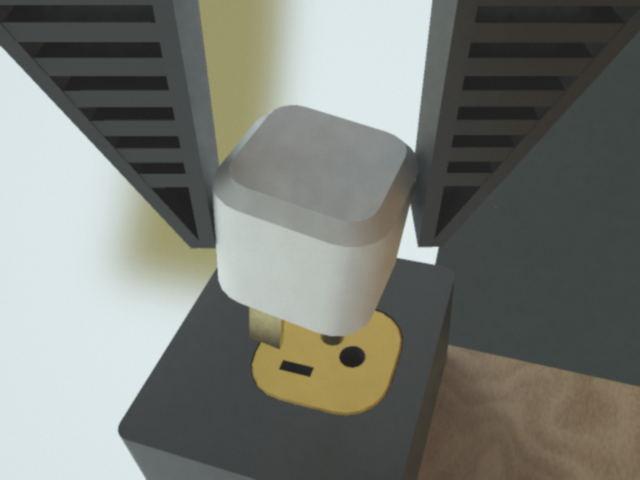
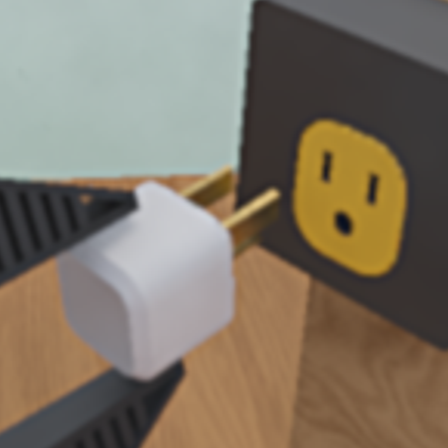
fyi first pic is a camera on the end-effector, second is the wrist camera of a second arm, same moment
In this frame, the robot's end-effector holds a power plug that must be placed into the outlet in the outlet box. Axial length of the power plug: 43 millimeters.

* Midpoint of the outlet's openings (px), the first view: [327, 350]
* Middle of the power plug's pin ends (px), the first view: [304, 326]
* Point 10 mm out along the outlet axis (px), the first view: [323, 323]
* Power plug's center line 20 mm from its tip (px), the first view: [310, 259]
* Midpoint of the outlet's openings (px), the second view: [346, 199]
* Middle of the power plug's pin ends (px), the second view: [254, 210]
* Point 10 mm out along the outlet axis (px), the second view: [315, 214]
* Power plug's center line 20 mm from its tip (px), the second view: [182, 256]
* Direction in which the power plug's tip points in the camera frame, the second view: [0.69, -0.42, 0.59]
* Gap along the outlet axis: 19 mm
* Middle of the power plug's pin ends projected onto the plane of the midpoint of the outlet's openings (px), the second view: [316, 182]
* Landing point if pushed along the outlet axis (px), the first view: [313, 382]
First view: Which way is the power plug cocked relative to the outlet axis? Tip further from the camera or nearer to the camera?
Further
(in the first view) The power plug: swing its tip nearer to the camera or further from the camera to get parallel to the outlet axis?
Nearer
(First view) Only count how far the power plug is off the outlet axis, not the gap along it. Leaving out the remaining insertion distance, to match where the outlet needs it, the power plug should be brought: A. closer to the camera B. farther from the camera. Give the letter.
B
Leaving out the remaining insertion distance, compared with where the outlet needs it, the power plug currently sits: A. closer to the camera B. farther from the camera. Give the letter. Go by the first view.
A
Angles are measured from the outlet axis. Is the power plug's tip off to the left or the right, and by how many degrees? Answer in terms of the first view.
The left, 9°
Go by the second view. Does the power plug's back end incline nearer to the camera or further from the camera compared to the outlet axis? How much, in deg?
Further, 7°
